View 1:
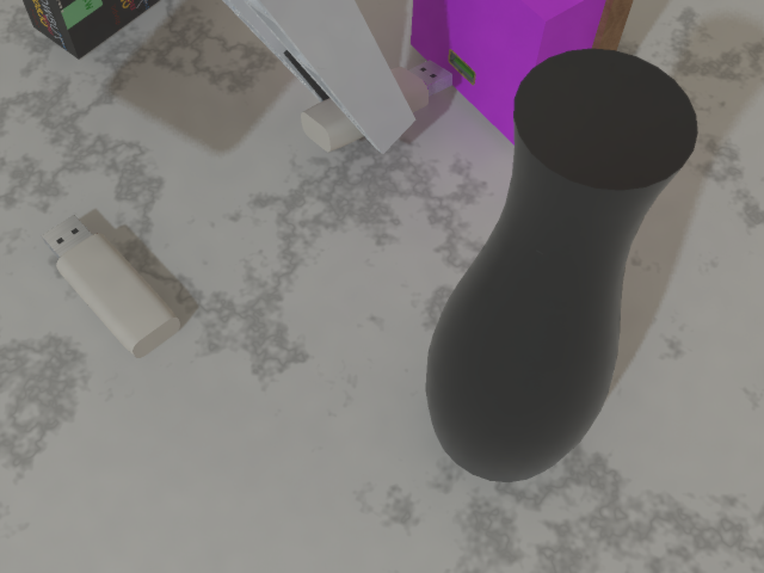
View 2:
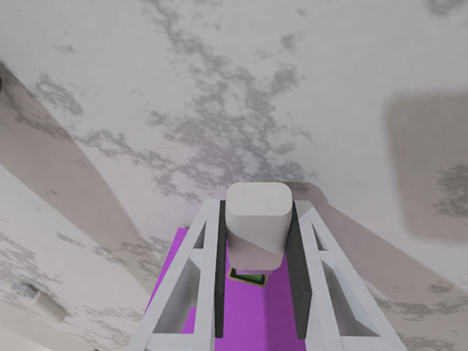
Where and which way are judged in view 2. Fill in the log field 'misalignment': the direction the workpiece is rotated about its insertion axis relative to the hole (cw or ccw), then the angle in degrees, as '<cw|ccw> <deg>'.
ccw 14.6
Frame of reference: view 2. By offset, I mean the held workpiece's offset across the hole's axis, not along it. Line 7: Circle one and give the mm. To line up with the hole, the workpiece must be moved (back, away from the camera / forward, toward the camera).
Back, away from the camera, 0.6 mm
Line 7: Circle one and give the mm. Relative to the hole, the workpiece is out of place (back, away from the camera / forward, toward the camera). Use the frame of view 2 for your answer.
Forward, toward the camera, 0.6 mm
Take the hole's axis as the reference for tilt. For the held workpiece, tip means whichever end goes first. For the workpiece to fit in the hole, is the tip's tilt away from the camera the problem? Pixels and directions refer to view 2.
Yes
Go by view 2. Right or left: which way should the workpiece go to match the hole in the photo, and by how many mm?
Left, 1.9 mm
